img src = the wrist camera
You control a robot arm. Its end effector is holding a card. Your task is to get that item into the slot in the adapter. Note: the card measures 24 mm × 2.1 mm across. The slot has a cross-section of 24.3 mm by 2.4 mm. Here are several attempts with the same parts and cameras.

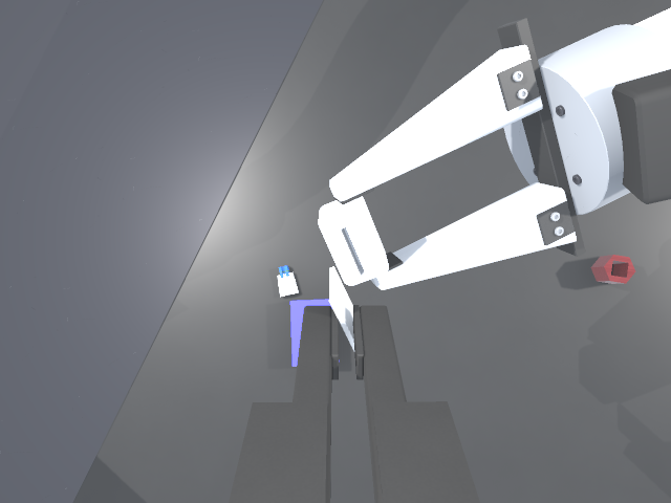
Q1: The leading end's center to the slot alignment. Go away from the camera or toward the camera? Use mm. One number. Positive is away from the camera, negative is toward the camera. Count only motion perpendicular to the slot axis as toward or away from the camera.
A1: -13.0
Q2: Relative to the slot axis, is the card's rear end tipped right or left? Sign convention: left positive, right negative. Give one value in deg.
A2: 0
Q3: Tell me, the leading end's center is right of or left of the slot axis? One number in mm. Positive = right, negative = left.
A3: -5.6

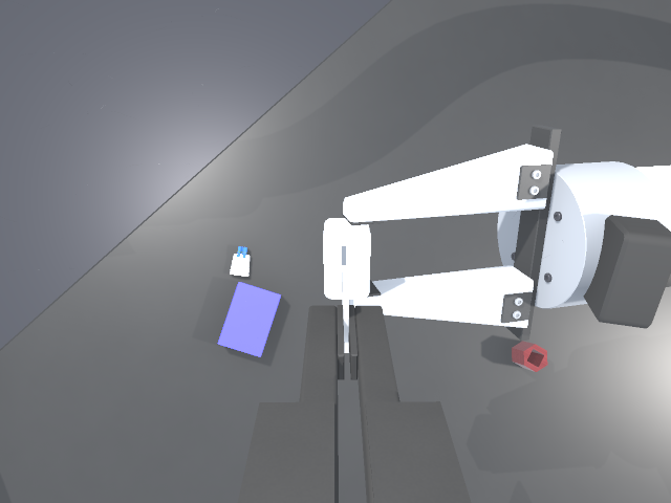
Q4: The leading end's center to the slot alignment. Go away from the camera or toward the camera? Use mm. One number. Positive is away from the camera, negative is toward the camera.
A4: 0.0
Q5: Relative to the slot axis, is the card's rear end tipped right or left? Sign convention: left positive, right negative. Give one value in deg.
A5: 0
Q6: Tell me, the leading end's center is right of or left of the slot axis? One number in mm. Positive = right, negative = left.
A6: 0.0

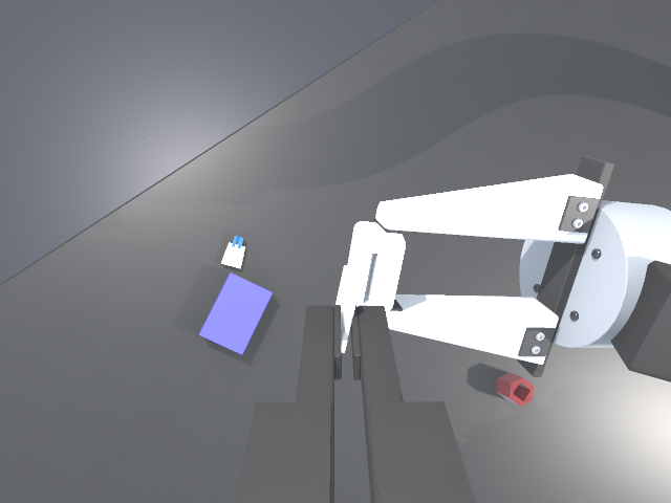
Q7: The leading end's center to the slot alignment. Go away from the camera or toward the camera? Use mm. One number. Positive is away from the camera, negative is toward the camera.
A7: -2.2
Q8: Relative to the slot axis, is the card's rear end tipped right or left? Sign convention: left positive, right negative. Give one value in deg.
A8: -4
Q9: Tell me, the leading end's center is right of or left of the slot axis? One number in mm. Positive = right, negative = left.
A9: -13.4

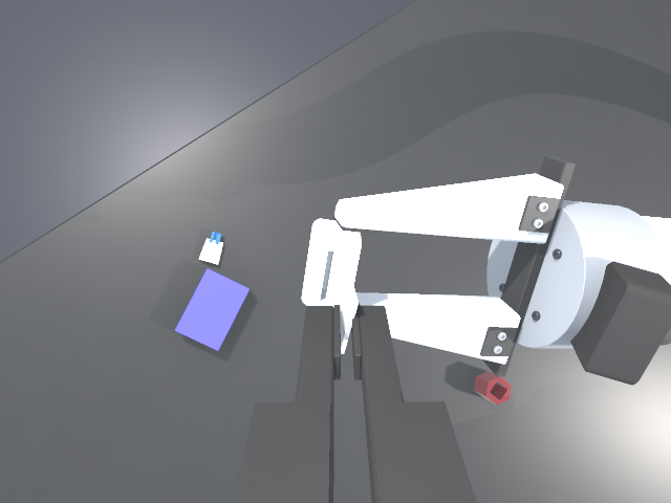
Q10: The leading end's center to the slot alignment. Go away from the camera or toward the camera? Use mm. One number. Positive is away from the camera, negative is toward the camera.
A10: -2.6
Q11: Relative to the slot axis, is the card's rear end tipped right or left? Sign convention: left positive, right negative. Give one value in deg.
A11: -6
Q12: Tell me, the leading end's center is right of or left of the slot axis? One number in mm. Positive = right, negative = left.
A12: 5.4

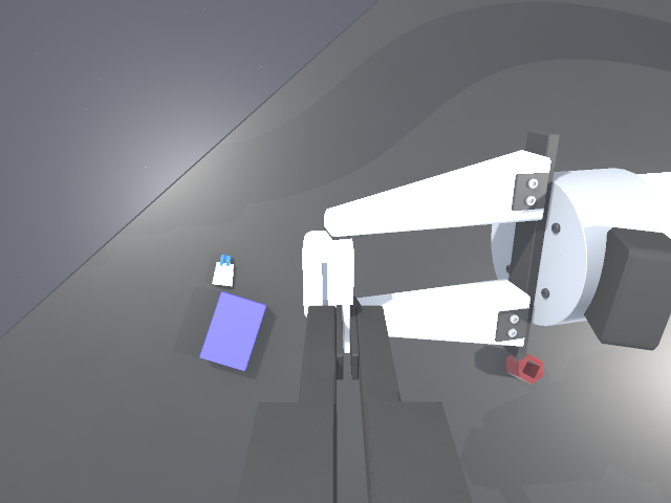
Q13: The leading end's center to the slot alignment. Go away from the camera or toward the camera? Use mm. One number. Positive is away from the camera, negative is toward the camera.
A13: -0.4
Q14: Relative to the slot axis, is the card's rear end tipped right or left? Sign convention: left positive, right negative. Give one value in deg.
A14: -3
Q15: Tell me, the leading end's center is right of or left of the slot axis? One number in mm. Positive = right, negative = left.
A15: 7.0
